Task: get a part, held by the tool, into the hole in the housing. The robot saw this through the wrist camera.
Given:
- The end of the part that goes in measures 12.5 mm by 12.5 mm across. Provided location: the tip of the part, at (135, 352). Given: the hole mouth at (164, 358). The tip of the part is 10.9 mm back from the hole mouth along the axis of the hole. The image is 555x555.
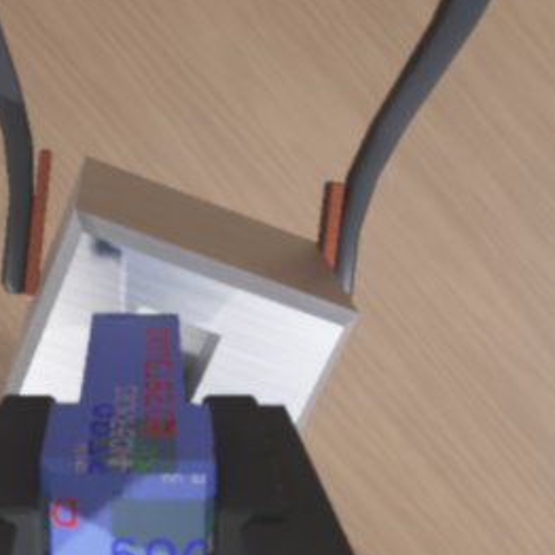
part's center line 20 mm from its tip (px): (132, 422)
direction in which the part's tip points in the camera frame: [0.02, -0.33, 0.94]
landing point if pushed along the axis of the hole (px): (135, 322)
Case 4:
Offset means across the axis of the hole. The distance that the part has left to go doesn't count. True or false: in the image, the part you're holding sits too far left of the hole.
True
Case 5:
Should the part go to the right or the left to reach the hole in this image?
The right
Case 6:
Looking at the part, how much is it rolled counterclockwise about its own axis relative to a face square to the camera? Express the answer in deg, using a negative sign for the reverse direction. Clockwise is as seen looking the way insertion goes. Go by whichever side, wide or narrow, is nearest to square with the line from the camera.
2
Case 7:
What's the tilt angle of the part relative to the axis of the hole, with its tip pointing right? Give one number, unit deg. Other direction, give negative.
1
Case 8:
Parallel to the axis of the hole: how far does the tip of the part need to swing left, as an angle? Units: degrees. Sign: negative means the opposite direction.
1
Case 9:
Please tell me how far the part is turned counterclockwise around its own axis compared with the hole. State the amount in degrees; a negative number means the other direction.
21
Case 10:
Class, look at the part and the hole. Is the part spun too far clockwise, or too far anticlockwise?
anticlockwise
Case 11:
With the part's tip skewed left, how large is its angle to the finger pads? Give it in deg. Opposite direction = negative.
-1
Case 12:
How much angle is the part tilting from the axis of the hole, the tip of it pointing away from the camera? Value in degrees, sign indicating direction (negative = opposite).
-1
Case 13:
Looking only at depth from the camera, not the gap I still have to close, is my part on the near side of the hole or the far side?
It's on the near side.
